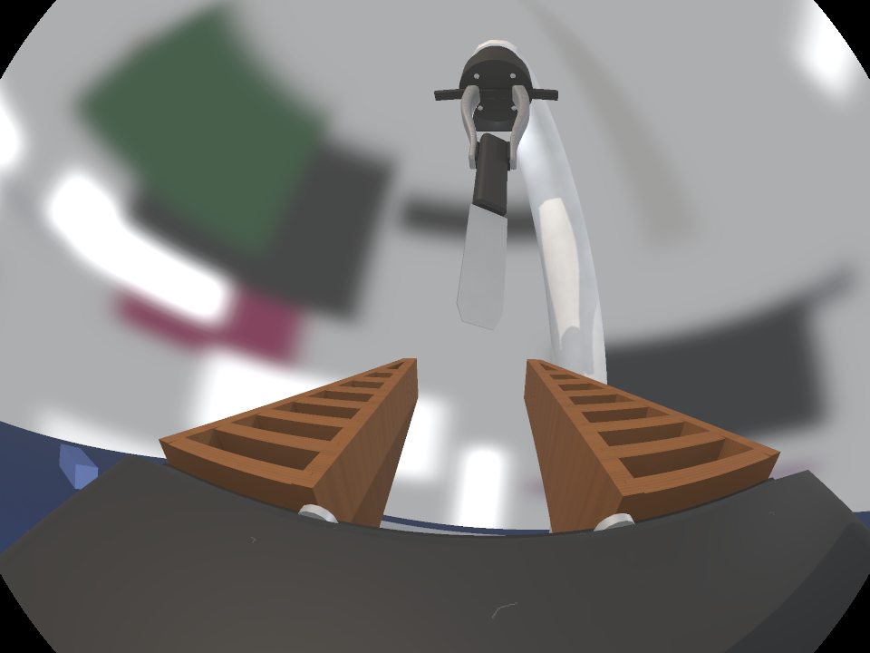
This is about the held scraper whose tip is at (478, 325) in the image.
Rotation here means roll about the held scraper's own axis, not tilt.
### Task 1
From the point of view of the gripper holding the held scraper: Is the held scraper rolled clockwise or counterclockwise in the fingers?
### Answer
Counterclockwise
